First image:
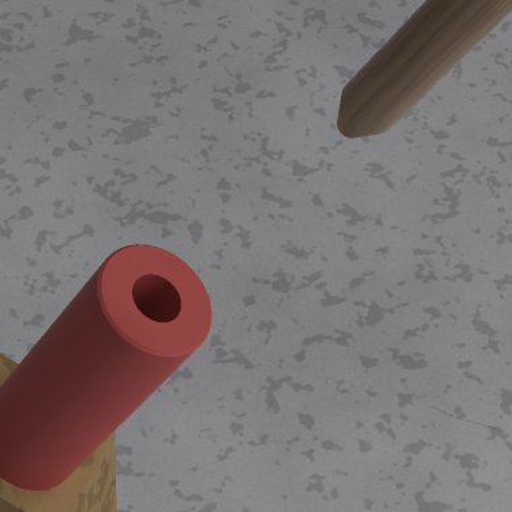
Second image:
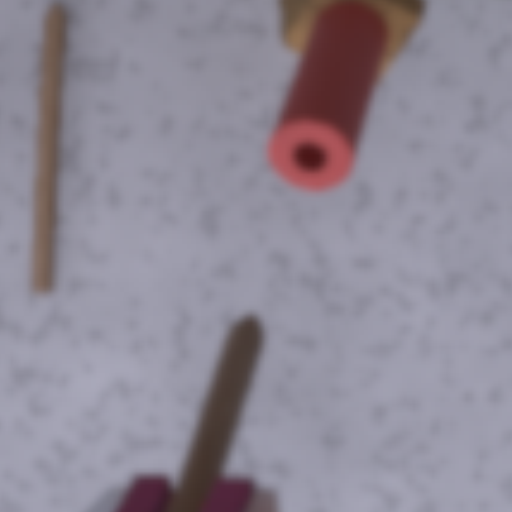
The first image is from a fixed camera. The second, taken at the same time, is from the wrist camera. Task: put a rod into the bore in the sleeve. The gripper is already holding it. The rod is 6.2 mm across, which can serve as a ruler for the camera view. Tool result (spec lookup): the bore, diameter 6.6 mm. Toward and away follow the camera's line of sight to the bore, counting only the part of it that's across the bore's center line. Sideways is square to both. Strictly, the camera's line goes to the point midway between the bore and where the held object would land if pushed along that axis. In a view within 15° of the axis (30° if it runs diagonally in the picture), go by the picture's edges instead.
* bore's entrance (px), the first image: x=156, y=298
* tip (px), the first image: x=347, y=127
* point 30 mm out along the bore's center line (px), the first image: x=281, y=161
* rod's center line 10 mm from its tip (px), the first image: x=403, y=70
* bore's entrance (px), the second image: x=310, y=157
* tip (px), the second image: x=252, y=319
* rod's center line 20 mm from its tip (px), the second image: x=221, y=412
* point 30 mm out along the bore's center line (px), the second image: x=274, y=270
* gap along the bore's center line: 39.6 mm
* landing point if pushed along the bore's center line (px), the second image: x=300, y=165
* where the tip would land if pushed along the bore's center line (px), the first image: x=172, y=312
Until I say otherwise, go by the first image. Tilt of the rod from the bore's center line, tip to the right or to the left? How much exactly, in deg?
1° left
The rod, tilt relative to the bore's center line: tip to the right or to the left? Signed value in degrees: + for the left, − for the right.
1
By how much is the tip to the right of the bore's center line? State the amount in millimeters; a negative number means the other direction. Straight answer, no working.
2.6
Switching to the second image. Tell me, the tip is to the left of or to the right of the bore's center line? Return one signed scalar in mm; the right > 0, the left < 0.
-1.2
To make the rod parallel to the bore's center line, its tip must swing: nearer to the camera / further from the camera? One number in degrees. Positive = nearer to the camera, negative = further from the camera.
-1
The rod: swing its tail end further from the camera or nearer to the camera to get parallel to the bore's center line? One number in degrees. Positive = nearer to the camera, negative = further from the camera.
1
